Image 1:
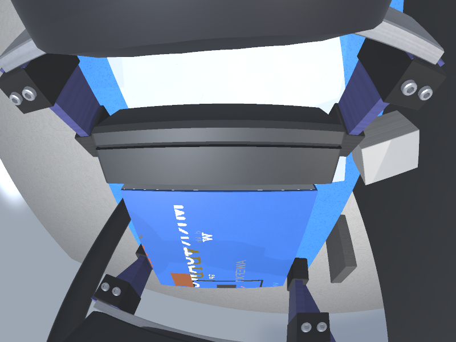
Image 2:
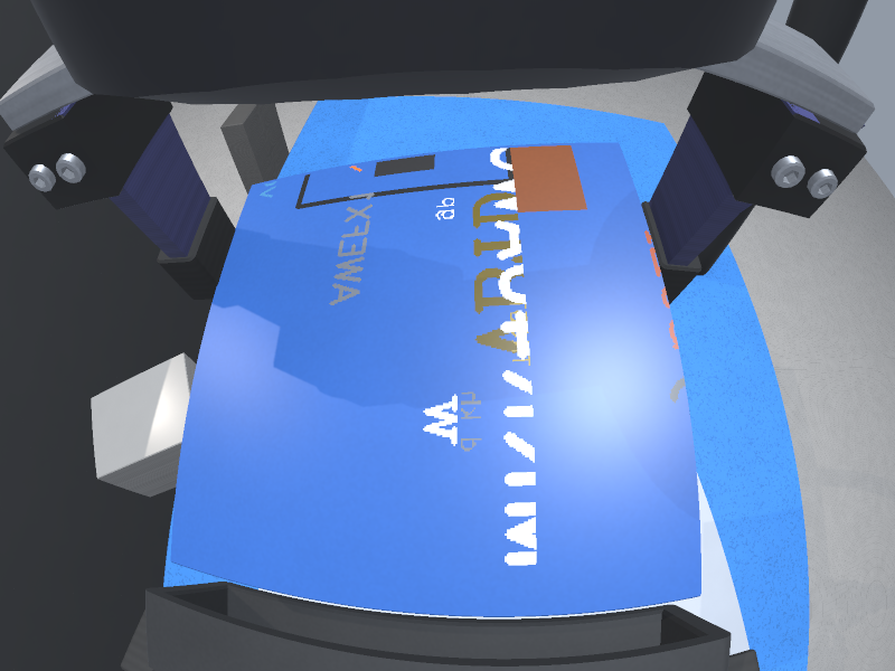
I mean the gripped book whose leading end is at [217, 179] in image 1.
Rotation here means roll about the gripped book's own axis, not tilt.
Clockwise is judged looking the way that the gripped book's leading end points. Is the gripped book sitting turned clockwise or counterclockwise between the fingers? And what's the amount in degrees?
Clockwise, 10°
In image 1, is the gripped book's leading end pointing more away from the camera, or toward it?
Toward
